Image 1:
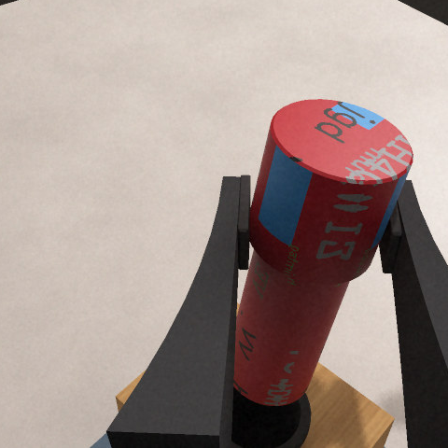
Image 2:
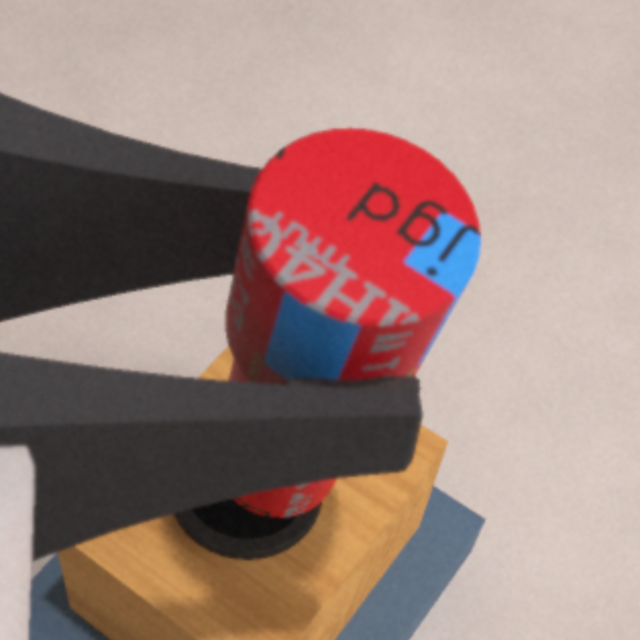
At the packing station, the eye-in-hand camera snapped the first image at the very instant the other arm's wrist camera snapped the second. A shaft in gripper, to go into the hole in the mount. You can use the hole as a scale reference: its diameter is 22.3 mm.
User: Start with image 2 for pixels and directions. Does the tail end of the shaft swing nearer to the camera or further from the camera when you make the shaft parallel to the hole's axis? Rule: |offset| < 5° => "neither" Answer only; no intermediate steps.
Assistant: further
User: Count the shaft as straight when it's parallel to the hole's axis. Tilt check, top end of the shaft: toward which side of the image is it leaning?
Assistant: Right
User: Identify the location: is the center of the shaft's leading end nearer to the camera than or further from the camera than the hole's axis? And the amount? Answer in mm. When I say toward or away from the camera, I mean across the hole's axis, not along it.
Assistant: nearer, 1.3 mm
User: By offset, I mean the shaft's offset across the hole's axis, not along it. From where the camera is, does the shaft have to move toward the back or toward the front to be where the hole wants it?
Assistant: back
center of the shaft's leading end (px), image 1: (268, 368)
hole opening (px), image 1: (258, 409)
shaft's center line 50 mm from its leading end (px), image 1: (315, 220)
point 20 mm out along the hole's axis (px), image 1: (262, 367)
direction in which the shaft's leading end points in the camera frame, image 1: [-0.16, 0.77, 0.62]
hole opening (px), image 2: (246, 481)
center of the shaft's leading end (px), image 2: (276, 455)
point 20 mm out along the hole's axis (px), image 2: (250, 423)
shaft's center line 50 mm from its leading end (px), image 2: (331, 309)
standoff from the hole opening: 12.5 mm
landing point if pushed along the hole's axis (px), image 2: (272, 491)
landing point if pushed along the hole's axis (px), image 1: (265, 394)
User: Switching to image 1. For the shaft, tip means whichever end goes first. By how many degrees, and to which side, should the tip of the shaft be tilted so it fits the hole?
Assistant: 7.3° to the right
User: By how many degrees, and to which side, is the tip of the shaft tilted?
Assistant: 7.3° to the left
